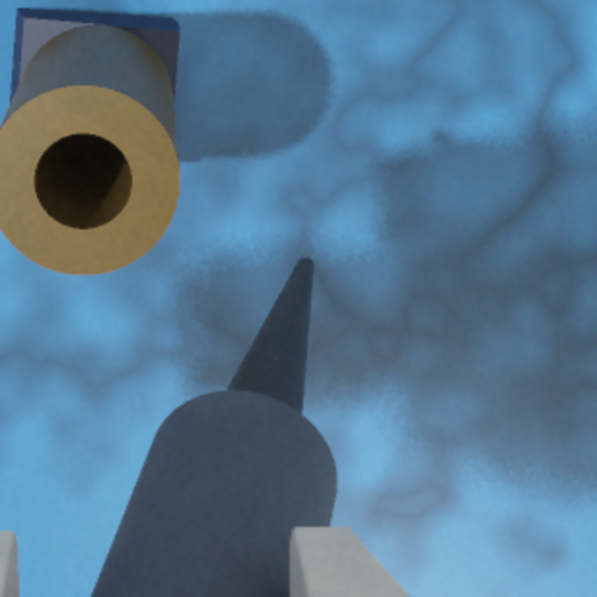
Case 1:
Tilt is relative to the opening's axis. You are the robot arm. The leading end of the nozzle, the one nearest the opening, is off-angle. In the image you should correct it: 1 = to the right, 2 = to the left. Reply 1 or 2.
2
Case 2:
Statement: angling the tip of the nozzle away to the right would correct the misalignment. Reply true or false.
false
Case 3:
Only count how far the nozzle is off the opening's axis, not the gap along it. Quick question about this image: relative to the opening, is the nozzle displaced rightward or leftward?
It's displaced rightward.
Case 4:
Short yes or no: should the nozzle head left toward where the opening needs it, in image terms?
Yes
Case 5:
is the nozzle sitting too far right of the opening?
yes
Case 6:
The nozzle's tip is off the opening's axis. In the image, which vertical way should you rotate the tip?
Down
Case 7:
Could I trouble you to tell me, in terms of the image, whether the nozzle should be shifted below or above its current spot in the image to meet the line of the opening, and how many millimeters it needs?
Above, 7.0 mm
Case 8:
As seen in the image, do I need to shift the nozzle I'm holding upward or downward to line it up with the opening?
upward
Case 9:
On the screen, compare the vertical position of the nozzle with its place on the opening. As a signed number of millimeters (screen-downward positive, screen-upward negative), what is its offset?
+7.0 mm
